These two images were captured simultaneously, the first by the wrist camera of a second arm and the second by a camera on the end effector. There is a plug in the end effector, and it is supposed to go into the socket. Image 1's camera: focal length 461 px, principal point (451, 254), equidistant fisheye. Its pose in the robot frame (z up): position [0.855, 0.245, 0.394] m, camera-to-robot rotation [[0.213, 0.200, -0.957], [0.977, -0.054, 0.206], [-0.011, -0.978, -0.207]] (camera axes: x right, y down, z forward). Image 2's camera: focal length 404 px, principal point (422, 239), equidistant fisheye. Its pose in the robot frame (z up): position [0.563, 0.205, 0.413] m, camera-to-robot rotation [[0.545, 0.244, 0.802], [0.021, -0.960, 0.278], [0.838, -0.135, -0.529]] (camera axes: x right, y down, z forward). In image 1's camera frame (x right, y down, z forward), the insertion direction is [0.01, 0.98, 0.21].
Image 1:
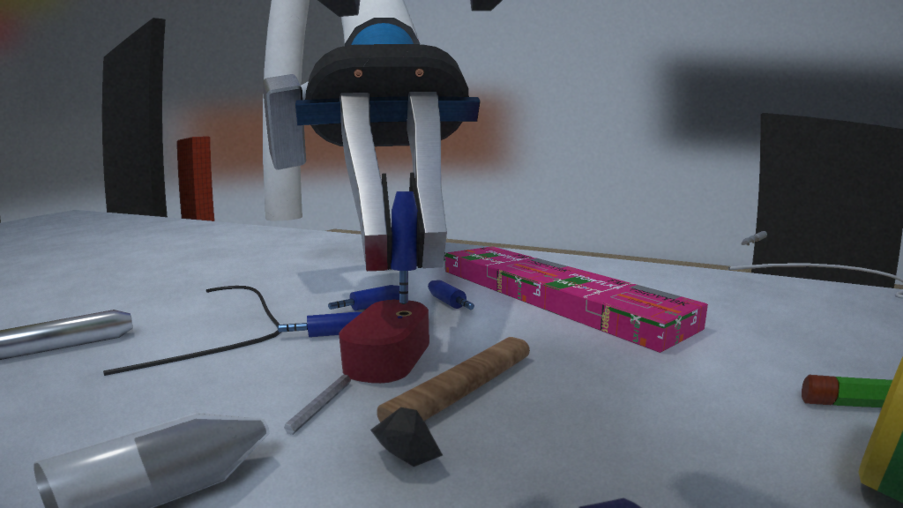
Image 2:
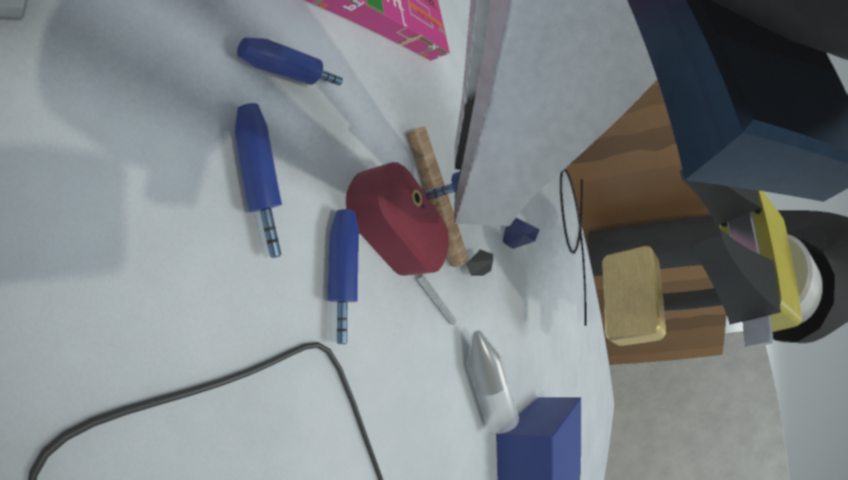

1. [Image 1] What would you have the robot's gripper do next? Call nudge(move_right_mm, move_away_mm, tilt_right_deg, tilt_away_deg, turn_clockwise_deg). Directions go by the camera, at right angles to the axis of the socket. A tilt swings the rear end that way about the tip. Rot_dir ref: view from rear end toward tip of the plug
nudge(0.0, 0.1, -2, -4, 0)
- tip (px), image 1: (403, 303)
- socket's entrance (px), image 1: (403, 313)
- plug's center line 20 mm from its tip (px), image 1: (403, 253)
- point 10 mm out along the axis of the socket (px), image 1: (403, 289)
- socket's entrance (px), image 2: (417, 198)
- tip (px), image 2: (426, 195)
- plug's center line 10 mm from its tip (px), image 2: (449, 188)
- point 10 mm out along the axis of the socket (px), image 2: (439, 192)
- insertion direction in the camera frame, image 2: [-0.84, 0.13, 0.53]
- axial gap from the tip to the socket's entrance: 4.3 mm
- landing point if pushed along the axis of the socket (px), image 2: (417, 197)
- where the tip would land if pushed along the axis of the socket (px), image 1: (404, 313)
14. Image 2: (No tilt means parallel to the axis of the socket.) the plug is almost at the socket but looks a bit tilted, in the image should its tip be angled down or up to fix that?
its tip should be angled up.
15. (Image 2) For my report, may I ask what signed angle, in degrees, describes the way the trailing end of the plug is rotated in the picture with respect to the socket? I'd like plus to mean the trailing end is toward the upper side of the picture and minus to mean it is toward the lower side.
+4°
